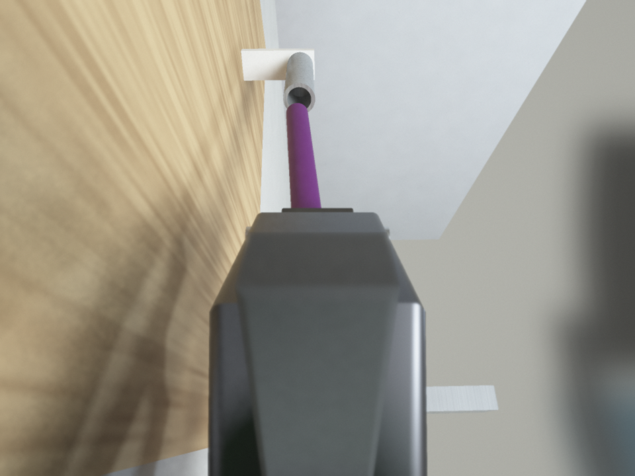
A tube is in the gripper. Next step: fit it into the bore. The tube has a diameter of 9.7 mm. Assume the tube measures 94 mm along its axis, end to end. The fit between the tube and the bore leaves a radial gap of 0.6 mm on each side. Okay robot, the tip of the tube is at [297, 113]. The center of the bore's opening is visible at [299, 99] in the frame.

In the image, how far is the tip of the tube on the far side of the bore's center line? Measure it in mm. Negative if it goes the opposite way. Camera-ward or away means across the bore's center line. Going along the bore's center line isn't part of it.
3.3

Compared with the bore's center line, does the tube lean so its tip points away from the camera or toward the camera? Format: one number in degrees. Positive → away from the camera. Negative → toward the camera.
-5

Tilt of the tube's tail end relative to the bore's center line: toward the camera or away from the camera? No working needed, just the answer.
away

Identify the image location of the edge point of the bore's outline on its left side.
[287, 98]

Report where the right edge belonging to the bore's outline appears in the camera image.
[311, 99]

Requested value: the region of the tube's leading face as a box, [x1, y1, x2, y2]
[286, 103, 307, 123]

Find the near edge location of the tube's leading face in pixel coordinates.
[297, 103]

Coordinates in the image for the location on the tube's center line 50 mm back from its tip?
[303, 175]

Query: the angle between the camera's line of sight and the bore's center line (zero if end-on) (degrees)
18 deg

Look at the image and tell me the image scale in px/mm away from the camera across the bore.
2.2

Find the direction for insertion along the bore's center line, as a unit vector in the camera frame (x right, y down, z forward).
[-0.02, -0.59, 0.81]

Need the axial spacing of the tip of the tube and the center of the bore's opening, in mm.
9.1 mm

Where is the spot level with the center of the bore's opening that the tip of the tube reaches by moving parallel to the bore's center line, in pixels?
[297, 106]
